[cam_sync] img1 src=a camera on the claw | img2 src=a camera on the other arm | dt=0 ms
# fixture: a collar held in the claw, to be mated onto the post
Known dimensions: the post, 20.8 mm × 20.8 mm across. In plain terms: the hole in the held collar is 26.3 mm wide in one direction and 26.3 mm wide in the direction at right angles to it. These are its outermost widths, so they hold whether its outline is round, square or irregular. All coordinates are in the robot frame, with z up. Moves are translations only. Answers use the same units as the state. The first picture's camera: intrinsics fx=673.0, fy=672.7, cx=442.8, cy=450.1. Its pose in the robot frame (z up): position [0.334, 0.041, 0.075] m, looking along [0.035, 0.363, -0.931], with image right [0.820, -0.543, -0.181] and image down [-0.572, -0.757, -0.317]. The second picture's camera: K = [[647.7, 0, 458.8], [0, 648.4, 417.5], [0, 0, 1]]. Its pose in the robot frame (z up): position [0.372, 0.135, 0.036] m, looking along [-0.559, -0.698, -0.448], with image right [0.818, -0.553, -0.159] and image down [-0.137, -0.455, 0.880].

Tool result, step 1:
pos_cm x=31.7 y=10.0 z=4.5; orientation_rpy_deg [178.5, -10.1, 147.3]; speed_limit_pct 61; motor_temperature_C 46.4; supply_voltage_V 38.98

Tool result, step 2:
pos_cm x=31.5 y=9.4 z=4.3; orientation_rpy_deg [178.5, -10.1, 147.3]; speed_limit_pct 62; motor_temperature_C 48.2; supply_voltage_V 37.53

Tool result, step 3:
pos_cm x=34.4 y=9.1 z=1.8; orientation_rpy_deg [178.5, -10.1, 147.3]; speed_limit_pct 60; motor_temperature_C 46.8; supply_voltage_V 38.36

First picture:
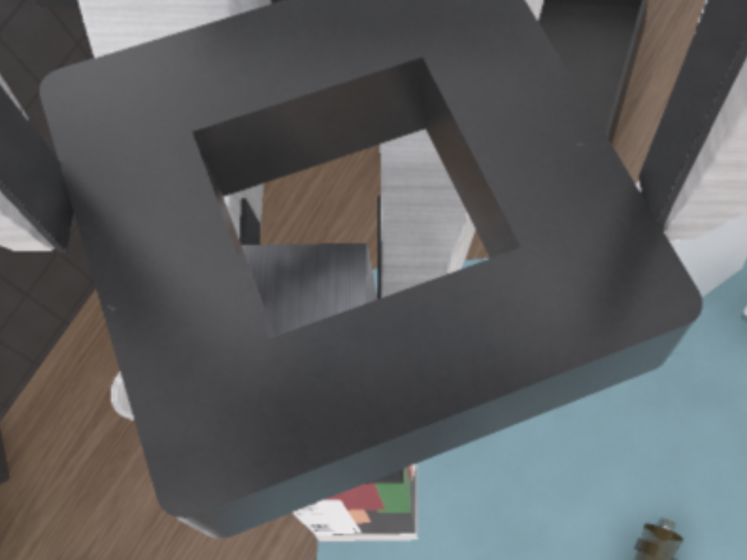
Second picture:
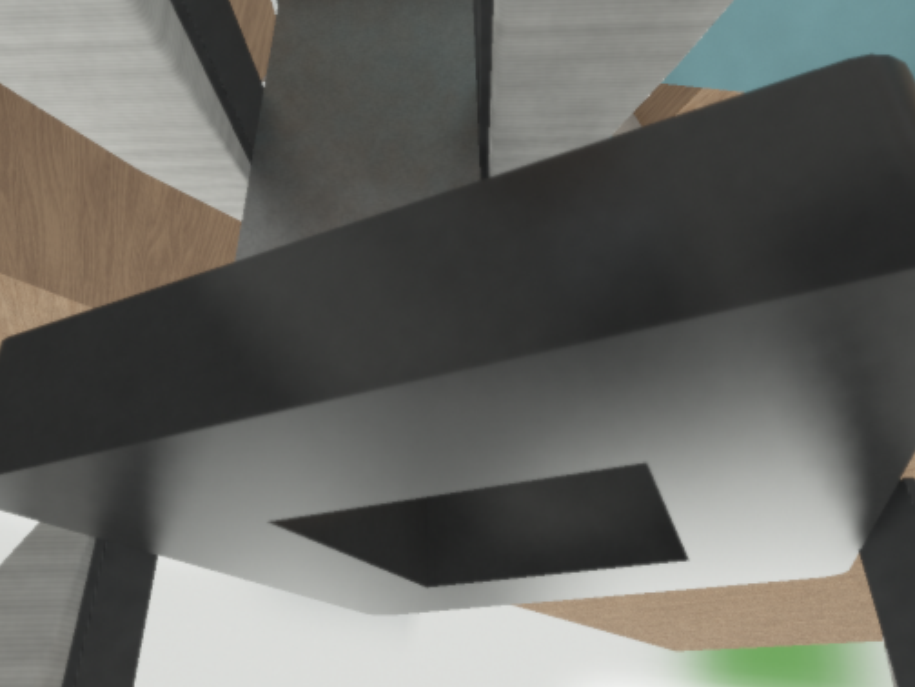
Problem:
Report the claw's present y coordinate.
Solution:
9.1

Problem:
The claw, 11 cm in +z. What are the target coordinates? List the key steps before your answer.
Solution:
Now at x=34.4 y=9.1 z=1.8
Move by x=0.0 y=0.0 z=11.0
x: 34.4 + 0.0 = 34.4
y: 9.1 + 0.0 = 9.1
z: 1.8 + 11.0 = 12.8
=> x=34.4 y=9.1 z=12.8

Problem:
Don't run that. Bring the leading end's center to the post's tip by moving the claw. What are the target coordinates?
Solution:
x=33.2 y=9.7 z=0.9
